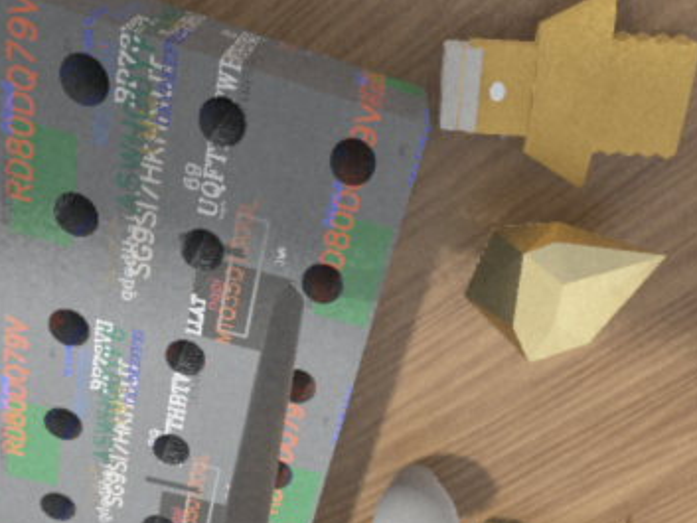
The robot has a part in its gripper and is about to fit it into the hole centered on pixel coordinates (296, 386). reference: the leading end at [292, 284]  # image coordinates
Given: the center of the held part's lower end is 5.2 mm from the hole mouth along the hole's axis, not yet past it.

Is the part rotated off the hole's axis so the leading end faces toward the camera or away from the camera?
toward

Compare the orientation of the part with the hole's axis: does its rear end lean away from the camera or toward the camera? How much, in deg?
3.0° away

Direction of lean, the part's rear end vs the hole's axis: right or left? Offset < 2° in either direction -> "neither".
neither

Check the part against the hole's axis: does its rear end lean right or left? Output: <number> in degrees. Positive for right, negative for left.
1.0

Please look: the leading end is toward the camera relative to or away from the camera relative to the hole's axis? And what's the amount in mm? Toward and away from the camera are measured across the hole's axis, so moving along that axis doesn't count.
32 mm toward

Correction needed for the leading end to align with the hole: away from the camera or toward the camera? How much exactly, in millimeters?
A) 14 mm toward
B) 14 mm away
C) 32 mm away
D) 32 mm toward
C

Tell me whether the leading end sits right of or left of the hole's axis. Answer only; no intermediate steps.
left

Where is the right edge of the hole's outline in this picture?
[315, 390]

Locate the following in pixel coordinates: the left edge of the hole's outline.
[277, 381]

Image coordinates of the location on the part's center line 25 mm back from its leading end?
[282, 331]

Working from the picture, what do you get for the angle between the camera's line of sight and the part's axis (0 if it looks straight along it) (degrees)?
26.1

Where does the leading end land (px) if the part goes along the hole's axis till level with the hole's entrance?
[293, 276]

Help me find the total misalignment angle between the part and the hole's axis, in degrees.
3.1
